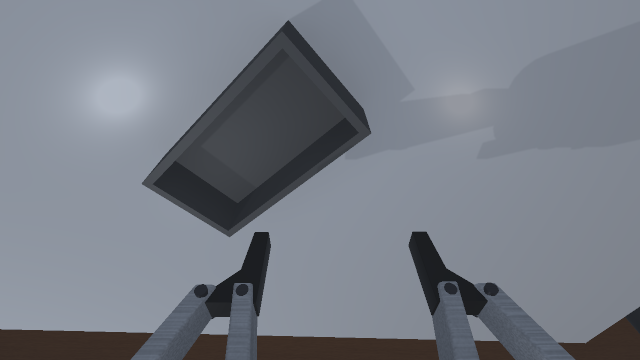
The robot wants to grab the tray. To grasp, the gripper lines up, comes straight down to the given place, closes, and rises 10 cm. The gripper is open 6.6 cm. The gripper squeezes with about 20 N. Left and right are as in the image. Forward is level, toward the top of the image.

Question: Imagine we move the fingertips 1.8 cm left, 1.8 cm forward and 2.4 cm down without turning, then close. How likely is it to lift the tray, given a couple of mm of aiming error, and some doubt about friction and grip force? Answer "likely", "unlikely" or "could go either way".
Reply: could go either way

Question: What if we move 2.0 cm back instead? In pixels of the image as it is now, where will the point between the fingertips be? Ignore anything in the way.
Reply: (338, 264)

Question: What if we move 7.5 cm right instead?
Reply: (498, 238)

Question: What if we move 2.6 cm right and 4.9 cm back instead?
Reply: (380, 295)

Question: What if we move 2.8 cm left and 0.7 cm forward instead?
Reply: (280, 229)

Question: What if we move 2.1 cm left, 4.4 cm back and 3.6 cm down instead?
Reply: (302, 241)

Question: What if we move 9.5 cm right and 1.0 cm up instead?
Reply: (555, 255)

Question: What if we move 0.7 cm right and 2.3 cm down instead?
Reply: (350, 206)
